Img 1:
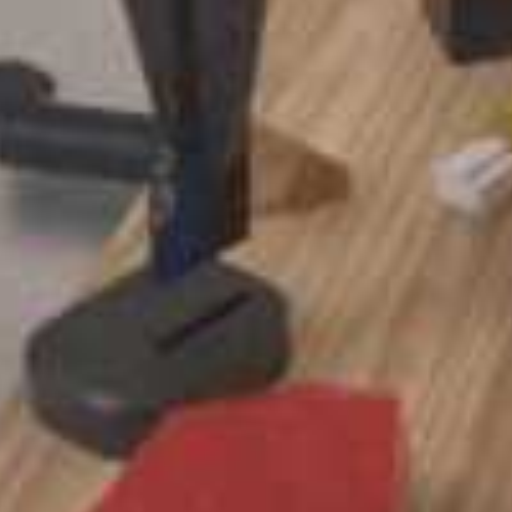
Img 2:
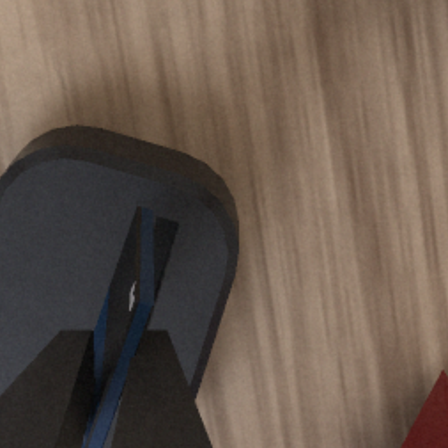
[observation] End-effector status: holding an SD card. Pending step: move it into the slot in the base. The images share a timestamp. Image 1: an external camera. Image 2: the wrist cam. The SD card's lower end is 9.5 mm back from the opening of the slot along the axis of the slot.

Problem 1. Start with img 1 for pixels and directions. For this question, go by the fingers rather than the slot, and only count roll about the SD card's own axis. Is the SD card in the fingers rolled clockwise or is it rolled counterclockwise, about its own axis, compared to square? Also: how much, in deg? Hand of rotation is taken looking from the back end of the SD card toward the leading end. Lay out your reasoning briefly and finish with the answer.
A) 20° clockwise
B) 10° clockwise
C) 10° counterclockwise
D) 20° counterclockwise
Across its leading end, its midline runs from [154, 288] to [247, 236]
Square in the fingers, that would run from [171, 296] to [230, 228]
So it's rolled about 20° clockwise
Answer: A
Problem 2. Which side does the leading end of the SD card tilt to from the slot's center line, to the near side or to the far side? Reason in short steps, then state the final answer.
Leading end at [201, 261]
30 mm back along its center line: [200, 132]
If it were straight, that would be at [191, 127]
The difference has a component of 4.6 px to the near side
At about 2.89 px/mm, that's 4.6 / 2.89 = 1.6 mm
Its back end leans asin(1.6 / 30) = 3° that way, so its leading end points to the far side
Answer: Far side
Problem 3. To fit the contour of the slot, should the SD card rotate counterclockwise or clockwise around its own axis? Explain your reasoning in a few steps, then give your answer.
Across its leading end, its midline runs from [154, 288] to [247, 236]
Matched to the slot, that would run from [156, 289] to [245, 235]
So it's rolled about 3° clockwise
Answer: Counterclockwise
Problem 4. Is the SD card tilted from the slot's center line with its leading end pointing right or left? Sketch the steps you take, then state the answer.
Leading end at [201, 261]
30 mm back along its center line: [200, 132]
If it were straight, that would be at [191, 127]
The difference has a component of 8.4 px right
At about 5.45 px/mm, that's 8.4 / 5.45 = 1.5 mm
Its back end leans asin(1.5 / 30) = 3° that way, so its leading end points left
Answer: Left
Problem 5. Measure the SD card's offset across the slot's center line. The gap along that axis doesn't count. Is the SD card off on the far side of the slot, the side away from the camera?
Yes
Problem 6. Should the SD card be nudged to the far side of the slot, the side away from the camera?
No
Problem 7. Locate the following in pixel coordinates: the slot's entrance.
[204, 320]
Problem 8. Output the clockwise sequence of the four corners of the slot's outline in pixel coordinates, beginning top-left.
[152, 346], [244, 288], [255, 294], [163, 352]
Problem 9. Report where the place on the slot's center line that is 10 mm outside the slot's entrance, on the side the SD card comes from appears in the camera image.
[201, 277]
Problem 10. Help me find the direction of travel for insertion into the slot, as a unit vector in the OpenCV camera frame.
[0.00, 0.78, 0.62]
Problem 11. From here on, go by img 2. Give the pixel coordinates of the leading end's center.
[116, 291]
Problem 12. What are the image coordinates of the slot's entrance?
[143, 302]
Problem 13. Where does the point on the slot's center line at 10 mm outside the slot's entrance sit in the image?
[138, 330]
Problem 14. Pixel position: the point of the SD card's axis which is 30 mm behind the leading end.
[108, 395]
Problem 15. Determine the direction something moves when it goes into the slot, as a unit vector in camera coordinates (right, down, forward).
[0.00, -0.26, 0.97]
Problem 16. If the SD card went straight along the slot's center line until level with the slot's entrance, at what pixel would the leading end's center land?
[122, 267]
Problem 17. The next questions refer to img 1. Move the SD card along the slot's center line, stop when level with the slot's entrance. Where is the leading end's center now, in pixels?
[204, 302]
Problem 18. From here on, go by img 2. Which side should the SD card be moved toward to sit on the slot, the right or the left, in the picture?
right
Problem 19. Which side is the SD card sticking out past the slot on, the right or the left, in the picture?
left
